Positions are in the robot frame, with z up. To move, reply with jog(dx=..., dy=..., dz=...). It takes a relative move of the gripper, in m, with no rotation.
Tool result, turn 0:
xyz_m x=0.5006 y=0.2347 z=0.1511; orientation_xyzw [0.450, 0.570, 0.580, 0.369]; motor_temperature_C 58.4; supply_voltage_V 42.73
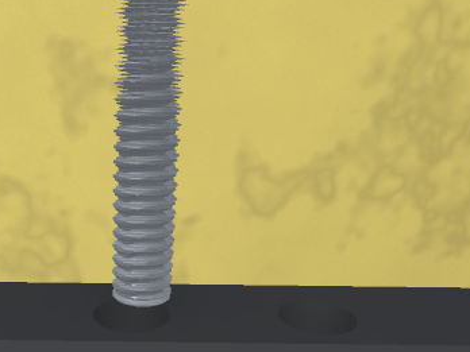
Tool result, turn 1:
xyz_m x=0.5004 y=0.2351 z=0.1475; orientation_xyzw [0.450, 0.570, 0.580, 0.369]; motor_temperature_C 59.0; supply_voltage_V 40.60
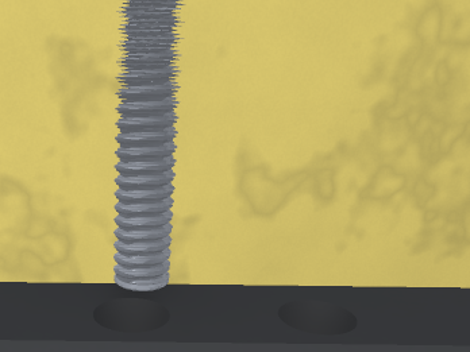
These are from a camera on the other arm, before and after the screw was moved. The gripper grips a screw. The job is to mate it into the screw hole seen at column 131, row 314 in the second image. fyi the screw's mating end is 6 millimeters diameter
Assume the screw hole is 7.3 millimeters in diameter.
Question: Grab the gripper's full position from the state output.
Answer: x=0.5004 y=0.2351 z=0.1475
